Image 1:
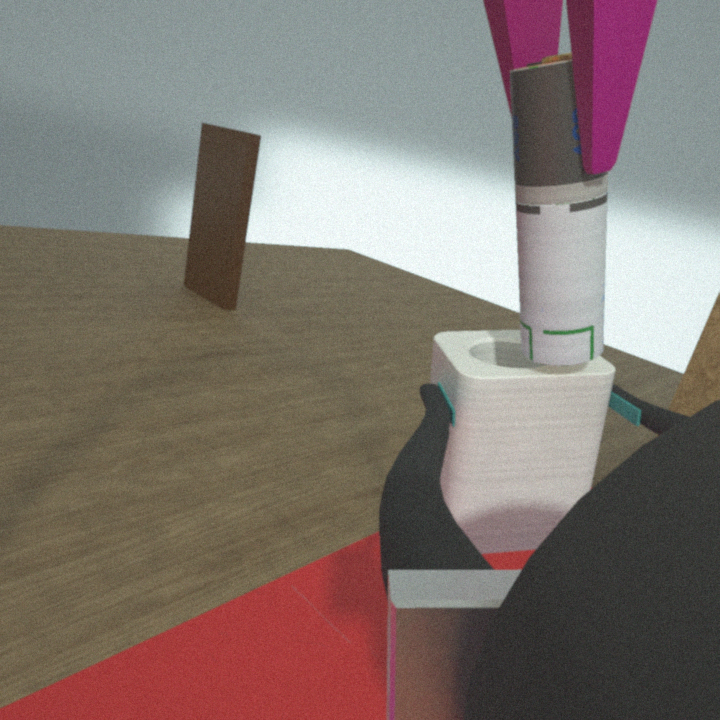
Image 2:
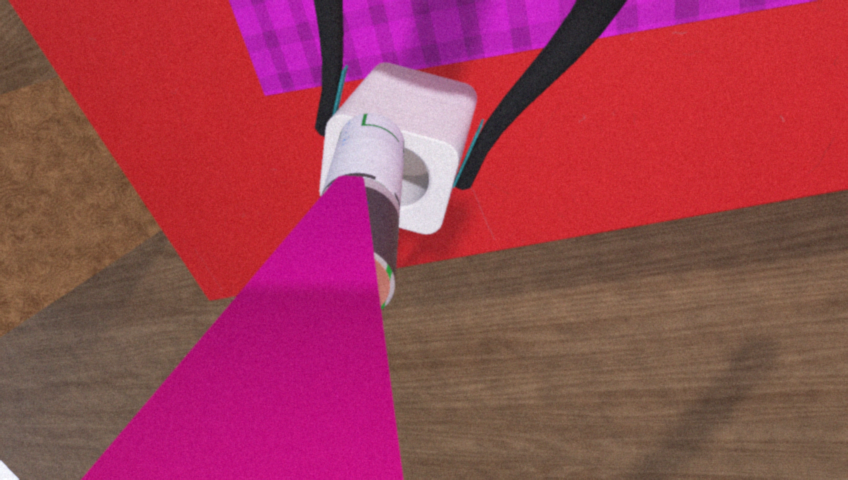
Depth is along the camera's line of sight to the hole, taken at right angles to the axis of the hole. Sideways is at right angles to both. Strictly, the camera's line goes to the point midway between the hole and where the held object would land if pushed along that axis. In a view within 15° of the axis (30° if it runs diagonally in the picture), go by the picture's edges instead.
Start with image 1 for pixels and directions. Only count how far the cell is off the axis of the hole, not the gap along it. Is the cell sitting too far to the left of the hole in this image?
No
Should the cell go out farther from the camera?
Yes
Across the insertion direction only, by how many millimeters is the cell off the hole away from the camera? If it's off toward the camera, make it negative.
-8.1 mm
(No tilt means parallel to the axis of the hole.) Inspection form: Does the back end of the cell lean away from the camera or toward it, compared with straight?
The back end leans 6° toward the camera.
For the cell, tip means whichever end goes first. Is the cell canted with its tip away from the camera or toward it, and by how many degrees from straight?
Tip away from the camera, 6°
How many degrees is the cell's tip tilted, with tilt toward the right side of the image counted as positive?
9°
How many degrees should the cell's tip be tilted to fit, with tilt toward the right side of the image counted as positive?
-9°
